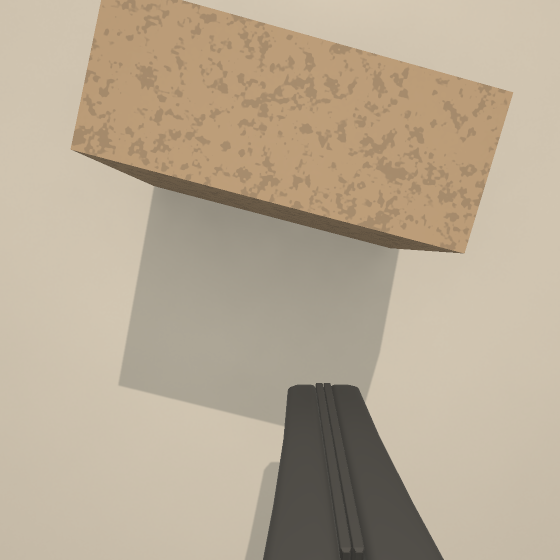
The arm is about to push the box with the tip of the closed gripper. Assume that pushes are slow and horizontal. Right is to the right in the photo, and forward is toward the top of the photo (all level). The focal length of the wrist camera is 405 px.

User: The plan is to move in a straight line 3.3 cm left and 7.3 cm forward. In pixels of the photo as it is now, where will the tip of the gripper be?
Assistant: (165, 48)

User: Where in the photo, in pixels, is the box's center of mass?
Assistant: (287, 151)

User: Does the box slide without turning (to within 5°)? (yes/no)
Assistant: no
